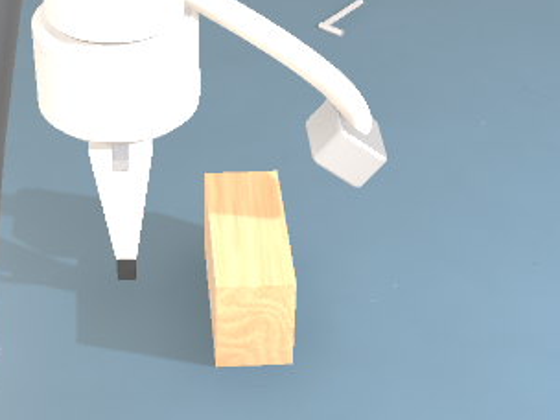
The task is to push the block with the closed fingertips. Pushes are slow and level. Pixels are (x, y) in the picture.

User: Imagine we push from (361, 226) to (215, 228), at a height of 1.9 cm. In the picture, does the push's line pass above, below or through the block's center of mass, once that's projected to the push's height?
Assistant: Above it

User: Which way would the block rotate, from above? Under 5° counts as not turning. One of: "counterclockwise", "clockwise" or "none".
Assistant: counterclockwise
